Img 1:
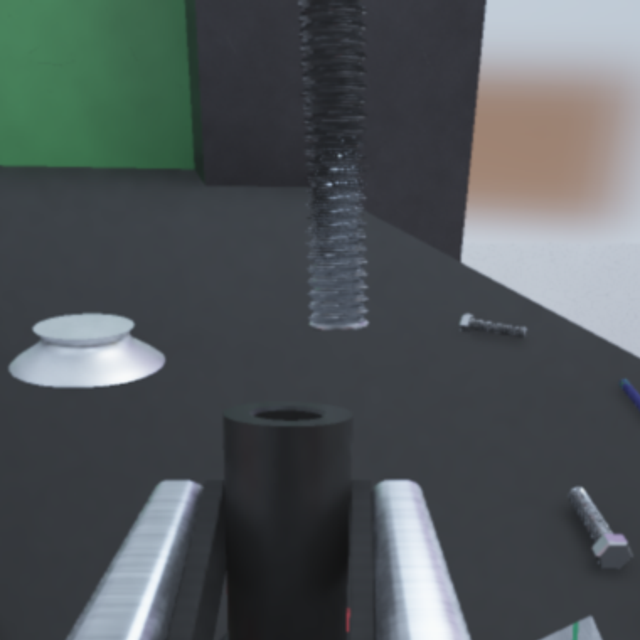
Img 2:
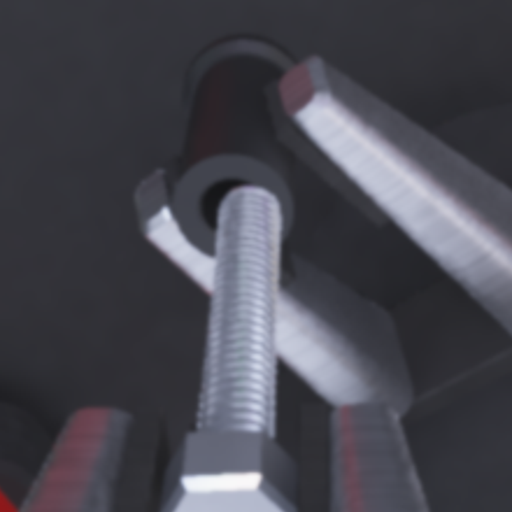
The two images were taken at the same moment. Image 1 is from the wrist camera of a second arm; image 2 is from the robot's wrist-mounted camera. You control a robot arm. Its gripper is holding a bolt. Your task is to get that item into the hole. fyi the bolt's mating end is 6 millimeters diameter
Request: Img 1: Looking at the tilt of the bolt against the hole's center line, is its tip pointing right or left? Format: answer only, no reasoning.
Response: right

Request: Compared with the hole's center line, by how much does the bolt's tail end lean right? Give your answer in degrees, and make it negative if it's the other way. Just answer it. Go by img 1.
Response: -3

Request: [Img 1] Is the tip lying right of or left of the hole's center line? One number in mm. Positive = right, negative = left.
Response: 4.8

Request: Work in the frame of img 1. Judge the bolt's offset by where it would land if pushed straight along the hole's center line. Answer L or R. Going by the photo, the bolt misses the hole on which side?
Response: R

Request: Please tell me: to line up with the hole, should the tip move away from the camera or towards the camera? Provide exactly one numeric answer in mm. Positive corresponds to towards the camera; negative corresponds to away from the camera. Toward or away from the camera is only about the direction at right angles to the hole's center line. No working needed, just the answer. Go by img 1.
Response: 2.0

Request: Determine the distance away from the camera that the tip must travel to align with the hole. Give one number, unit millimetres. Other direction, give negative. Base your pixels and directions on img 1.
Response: -2.0

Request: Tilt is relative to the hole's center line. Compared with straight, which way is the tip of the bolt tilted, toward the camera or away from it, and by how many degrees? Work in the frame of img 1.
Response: Away from the camera, 4°

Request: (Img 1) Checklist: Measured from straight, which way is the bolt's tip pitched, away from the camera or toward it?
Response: The tip is pitched 4° away from the camera.
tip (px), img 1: [338, 326]
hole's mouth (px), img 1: [288, 413]
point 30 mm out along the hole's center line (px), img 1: [289, 71]
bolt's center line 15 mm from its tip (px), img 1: [335, 159]
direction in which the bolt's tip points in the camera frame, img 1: [0.01, 0.93, 0.36]
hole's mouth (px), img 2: [233, 210]
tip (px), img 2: [250, 211]
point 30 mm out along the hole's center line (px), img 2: [212, 389]
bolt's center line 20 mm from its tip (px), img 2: [241, 347]
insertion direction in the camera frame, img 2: [0.03, -0.69, 0.73]
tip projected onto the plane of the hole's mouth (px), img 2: [254, 170]
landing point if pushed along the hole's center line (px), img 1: [336, 410]

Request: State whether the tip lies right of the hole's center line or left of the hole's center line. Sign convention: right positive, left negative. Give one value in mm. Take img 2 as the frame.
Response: 1.7

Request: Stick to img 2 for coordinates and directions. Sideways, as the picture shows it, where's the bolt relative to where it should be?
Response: Too far right
